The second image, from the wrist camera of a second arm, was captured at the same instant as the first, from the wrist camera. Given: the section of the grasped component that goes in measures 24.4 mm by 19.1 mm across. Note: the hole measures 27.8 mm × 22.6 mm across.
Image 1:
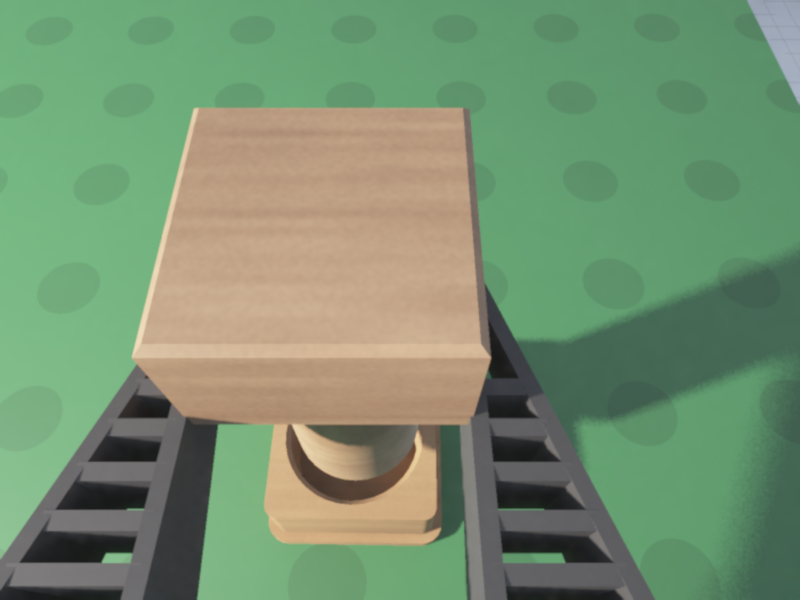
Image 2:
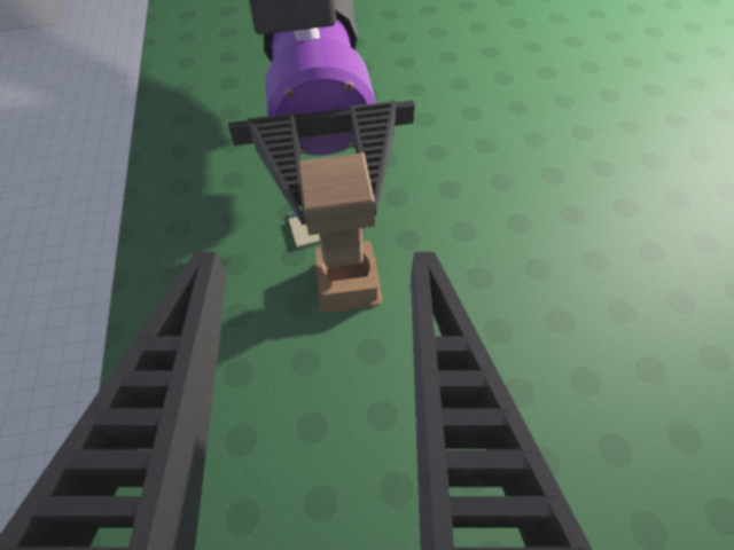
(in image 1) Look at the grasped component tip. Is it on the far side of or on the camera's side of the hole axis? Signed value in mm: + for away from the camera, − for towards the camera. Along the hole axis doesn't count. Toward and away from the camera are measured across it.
-0.8

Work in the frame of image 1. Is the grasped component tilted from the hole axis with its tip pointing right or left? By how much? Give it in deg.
0°

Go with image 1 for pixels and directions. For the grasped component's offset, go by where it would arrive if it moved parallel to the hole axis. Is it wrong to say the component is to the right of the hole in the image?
No

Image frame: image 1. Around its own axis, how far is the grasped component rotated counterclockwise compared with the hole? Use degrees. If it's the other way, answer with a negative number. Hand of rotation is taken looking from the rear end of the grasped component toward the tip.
1
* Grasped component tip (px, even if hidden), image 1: (358, 421)
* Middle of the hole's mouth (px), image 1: (354, 434)
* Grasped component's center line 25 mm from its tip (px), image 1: (349, 370)
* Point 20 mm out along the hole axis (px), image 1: (347, 400)
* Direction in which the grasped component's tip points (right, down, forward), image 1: [0.00, 0.51, 0.86]
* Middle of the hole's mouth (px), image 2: (346, 267)
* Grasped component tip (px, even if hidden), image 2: (342, 257)
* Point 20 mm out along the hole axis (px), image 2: (344, 247)
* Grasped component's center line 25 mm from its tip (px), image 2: (340, 231)
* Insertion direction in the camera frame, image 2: [0.02, 0.55, 0.83]
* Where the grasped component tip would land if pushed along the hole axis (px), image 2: (343, 266)
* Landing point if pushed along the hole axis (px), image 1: (361, 436)
